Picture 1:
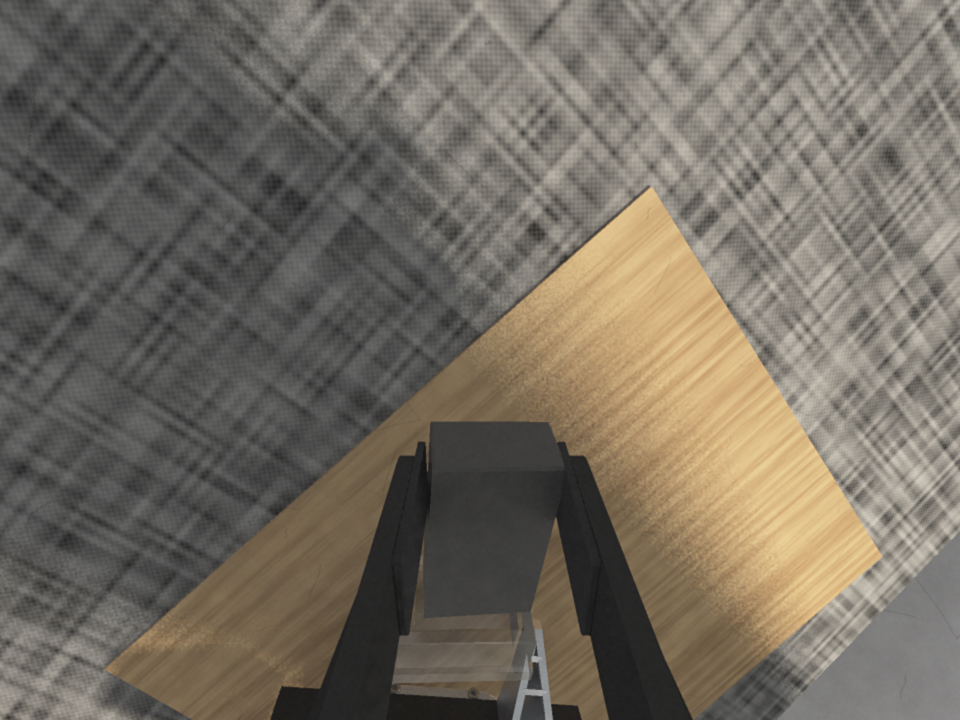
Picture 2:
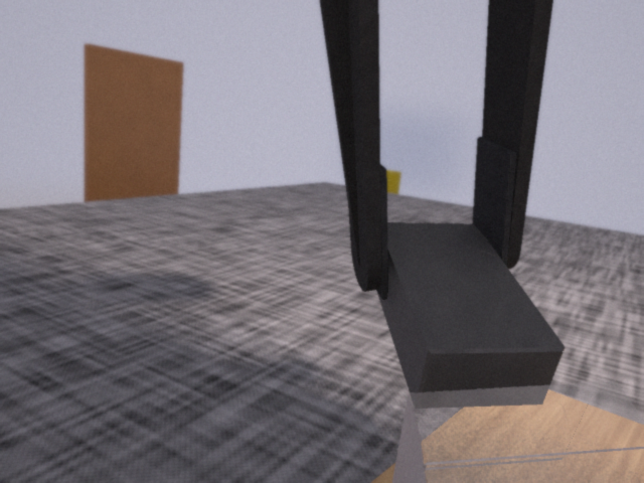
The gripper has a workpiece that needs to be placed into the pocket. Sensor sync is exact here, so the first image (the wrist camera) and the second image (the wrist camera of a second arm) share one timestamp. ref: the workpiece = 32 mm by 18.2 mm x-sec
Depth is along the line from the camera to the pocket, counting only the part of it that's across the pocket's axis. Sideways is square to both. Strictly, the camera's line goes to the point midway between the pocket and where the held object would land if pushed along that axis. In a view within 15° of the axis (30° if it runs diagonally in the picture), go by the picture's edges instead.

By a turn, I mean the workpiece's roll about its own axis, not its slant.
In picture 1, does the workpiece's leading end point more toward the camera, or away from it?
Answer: away

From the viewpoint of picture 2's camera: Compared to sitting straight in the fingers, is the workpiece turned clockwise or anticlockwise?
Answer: clockwise
